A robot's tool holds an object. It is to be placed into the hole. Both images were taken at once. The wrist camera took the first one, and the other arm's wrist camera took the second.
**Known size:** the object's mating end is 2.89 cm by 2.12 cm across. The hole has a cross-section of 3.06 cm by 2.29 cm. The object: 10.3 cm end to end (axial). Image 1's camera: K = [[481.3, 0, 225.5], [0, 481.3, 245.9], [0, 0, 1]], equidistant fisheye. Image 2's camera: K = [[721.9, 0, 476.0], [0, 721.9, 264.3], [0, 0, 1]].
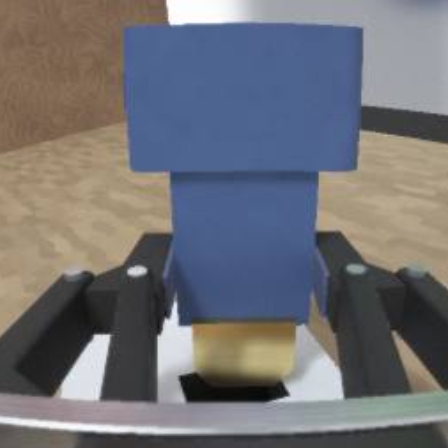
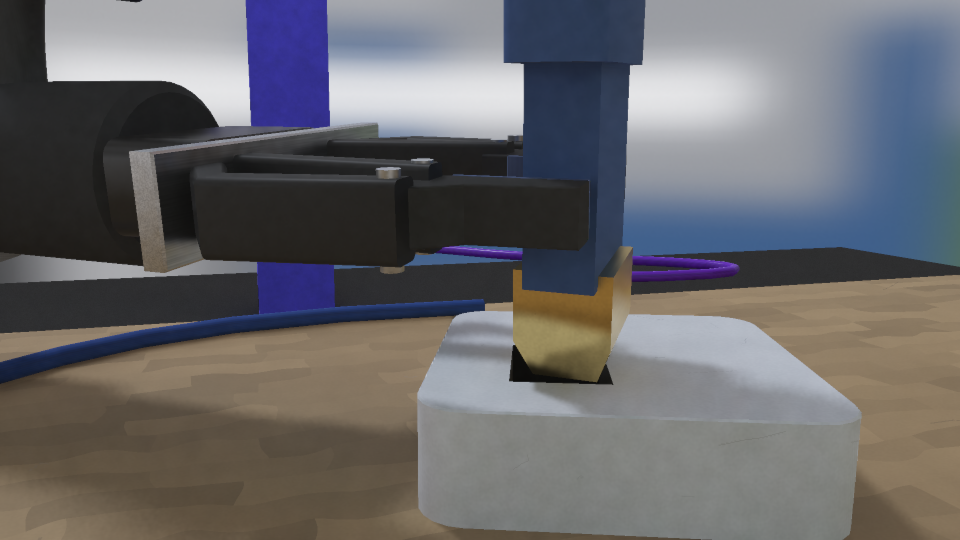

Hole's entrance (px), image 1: x=231, y=386
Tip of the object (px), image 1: x=242, y=372
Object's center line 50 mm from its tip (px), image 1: x=243, y=224
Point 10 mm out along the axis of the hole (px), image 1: x=228, y=361
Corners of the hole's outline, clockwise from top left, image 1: x=177, y=376, x=266, y=354, x=290, y=395, x=192, y=422
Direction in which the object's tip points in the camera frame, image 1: [0.01, 0.92, 0.39]
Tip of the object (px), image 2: x=573, y=361
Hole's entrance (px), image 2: x=558, y=362
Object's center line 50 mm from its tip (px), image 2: x=579, y=146
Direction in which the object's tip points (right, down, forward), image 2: [0.01, 0.97, 0.25]
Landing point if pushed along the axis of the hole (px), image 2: x=573, y=369
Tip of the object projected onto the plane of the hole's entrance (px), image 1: x=242, y=376

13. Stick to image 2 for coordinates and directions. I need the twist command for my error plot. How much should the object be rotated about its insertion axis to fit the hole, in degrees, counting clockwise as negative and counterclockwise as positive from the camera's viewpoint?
15°

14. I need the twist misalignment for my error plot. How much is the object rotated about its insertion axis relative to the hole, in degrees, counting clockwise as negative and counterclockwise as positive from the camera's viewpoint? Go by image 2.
-15°

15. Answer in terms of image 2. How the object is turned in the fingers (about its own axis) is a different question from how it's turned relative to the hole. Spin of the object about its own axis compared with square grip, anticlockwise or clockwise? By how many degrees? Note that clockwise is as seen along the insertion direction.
0 degrees

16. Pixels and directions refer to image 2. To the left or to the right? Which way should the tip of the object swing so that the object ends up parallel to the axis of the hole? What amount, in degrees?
0 degrees

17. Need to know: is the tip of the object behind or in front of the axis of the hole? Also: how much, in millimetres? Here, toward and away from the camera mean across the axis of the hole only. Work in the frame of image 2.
In front, 4.4 mm

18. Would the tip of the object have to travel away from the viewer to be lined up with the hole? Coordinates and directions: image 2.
Yes

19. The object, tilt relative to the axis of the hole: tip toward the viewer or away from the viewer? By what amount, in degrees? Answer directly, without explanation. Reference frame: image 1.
Toward, 1 degree
